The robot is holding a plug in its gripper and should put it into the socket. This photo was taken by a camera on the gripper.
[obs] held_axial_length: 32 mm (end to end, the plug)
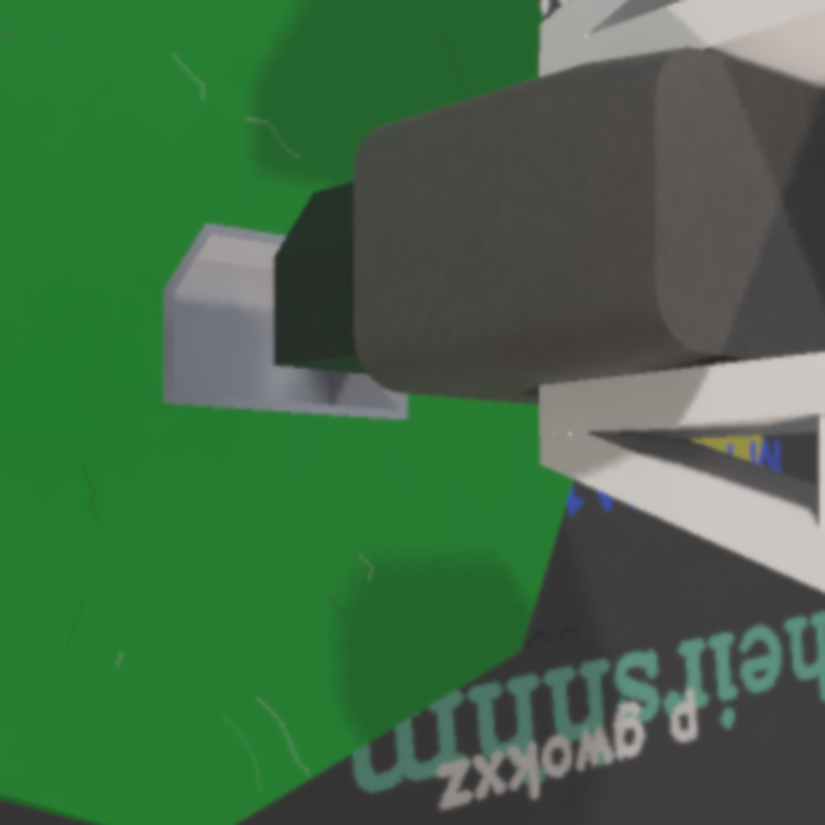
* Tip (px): (397, 293)
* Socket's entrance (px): (292, 324)
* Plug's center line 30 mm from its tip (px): (768, 226)
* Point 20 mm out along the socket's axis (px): (470, 294)
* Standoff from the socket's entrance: 17.7 mm
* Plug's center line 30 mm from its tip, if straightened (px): (768, 226)
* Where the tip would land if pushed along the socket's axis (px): (245, 321)

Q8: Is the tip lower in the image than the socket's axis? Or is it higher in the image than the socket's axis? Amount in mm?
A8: Higher, 0.8 mm

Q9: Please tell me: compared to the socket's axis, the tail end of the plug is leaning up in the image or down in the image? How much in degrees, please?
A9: 0°

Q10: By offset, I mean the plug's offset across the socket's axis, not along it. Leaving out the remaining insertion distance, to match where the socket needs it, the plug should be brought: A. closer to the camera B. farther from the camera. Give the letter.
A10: B

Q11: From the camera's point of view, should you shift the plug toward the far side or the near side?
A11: The far side
